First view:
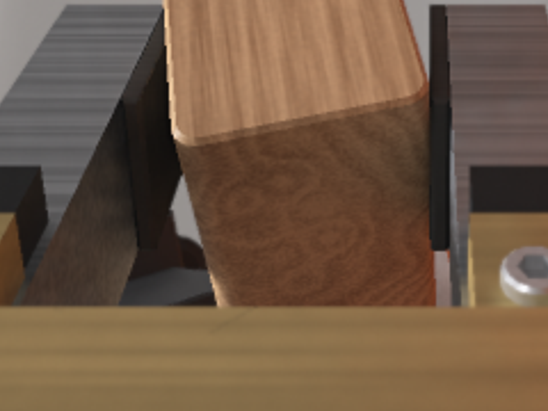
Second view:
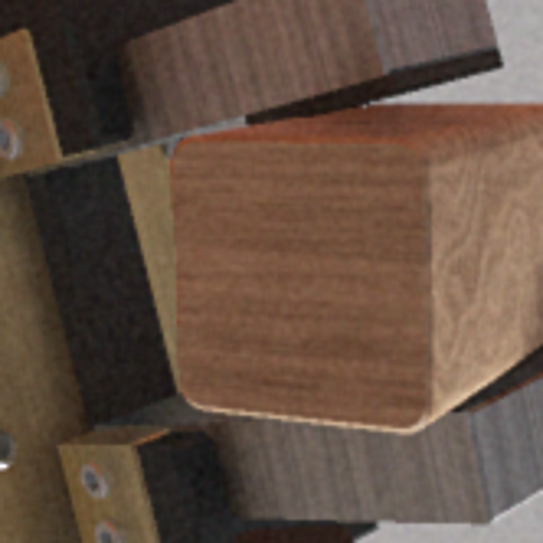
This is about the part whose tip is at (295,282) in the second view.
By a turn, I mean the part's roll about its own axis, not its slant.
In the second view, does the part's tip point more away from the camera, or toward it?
toward

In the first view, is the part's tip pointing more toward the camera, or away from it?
away

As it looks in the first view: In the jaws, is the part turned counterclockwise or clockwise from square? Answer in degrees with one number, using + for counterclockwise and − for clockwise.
+13

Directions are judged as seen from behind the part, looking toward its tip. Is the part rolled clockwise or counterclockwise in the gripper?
counterclockwise
